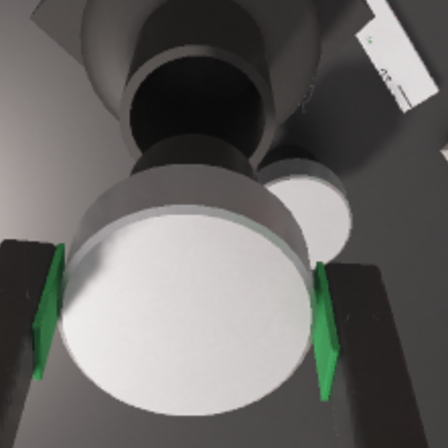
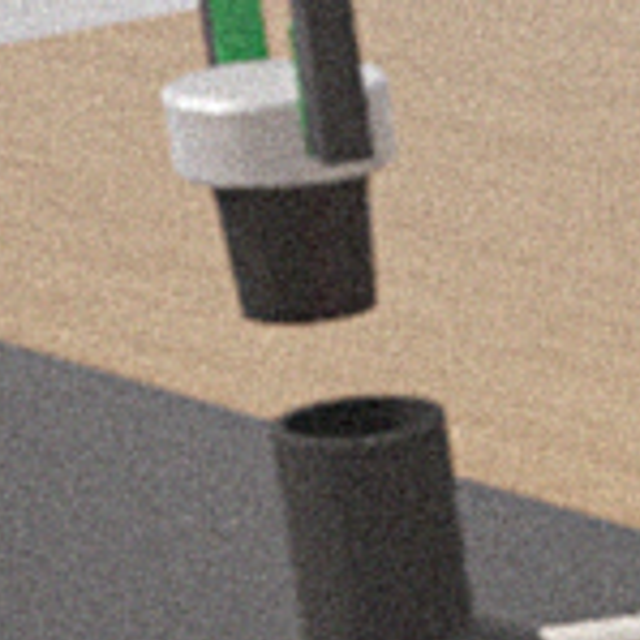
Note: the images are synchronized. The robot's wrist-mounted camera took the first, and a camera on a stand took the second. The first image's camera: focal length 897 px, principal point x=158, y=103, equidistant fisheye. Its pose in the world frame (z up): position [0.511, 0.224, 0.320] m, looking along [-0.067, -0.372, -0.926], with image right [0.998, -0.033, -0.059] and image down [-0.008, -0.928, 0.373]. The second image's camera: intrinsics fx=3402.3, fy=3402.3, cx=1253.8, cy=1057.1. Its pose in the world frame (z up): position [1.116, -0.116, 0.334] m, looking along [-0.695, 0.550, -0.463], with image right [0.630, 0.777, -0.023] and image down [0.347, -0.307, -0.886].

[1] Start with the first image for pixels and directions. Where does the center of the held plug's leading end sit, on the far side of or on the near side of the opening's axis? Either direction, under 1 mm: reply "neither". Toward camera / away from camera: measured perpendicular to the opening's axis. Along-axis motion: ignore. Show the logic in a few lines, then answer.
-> The first image: leading end at x=193, y=194, opening at x=197, y=119
The second image: leading end at x=310, y=308, opening at x=358, y=417
Let g be the gap along the axis, d the offset away from the first image's camera, and s the offset to the right in the first image
s ≈ -0.1 mm
In the first image it looks 14.4 mm out along the axis: 0.39 g + 0.92 d = 14.4
In the second image it looks 21.0 mm out along the axis: 0.96 g - 0.09 d - 0.26 s = 21.0
Solving: g = 22.4 mm, d = 6.1 mm
=> far side

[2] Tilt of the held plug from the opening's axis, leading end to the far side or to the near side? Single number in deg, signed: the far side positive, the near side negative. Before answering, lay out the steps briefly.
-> Leading end at x=193, y=194
30 mm back along its center line: x=188, y=279
If it were straight, that would be at x=188, y=279
The difference has a component of 0.0 px to the near side
At about 5.08 px/mm, that's 0.0 / 5.08 = 0.0 mm
Its rear end leans asin(0.0 / 30) = 0° that way
=> 0

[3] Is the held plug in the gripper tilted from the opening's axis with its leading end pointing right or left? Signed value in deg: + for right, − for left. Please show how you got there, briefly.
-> Leading end at x=193, y=194
30 mm back along its center line: x=188, y=279
If it were straight, that would be at x=188, y=279
The difference has a component of 0.0 px left
At about 6.11 px/mm, that's 0.0 / 6.11 = 0.0 mm
Its rear end leans asin(0.0 / 30) = 0° that way
=> 0

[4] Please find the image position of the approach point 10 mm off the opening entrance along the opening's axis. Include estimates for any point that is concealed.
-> x=196, y=139

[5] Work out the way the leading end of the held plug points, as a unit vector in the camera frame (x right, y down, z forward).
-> [0.06, -0.37, 0.93]

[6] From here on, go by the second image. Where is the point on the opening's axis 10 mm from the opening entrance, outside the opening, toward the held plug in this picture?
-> x=350, y=367

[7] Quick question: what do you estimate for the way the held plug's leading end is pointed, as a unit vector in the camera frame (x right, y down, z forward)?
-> [0.02, 0.89, 0.46]

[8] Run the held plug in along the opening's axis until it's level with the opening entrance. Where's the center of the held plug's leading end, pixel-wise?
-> x=327, y=423

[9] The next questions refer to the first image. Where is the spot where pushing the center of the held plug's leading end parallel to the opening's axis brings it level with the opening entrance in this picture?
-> x=195, y=145
